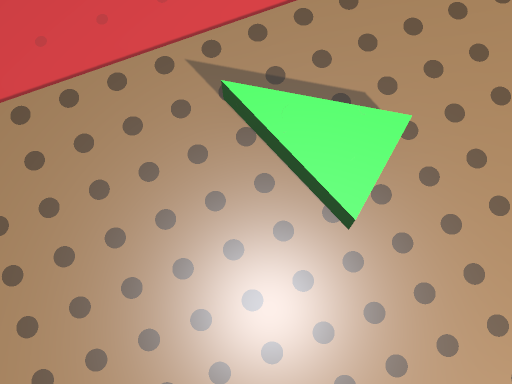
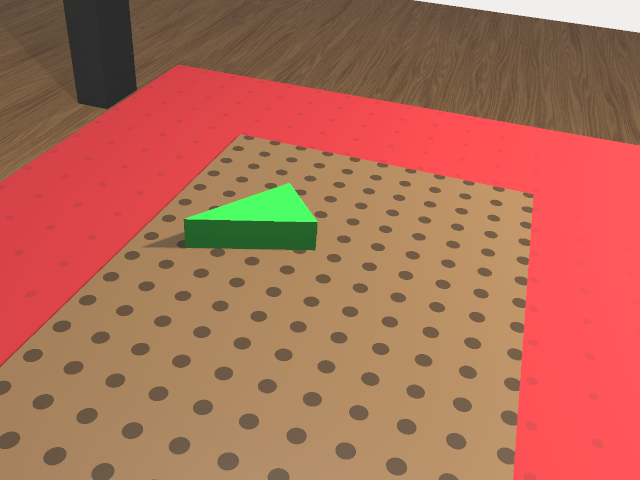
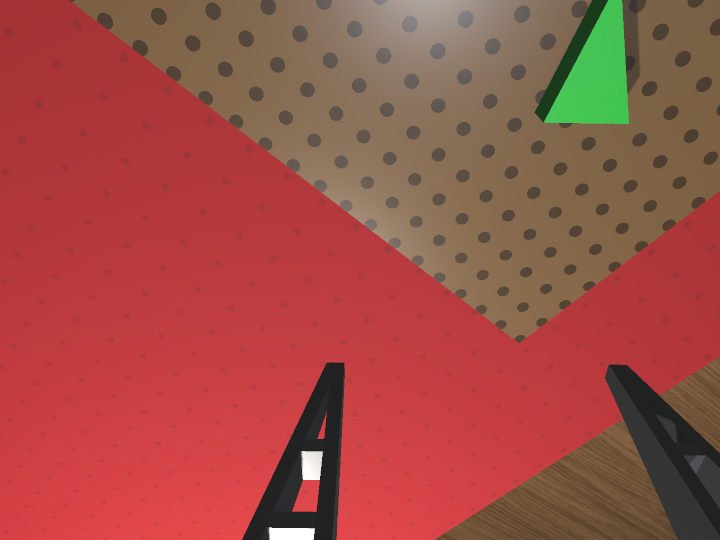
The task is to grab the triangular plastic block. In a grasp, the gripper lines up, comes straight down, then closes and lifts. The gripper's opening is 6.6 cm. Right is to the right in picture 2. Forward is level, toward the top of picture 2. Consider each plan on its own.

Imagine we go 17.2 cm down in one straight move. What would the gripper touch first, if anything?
Nothing

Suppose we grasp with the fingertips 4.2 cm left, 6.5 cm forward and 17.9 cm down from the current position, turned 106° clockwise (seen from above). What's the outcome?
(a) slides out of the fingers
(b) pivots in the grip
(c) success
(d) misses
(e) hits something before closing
e

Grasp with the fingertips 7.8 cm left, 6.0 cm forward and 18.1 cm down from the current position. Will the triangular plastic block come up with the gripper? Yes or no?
Yes

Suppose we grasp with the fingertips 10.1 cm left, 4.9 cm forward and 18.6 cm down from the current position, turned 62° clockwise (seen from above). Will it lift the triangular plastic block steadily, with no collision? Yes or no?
No

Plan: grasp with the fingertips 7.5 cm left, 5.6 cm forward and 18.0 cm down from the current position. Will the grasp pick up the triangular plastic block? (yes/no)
yes

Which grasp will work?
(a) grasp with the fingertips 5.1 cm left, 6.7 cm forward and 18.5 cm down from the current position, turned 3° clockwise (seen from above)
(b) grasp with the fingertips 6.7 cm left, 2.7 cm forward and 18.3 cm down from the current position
(a)
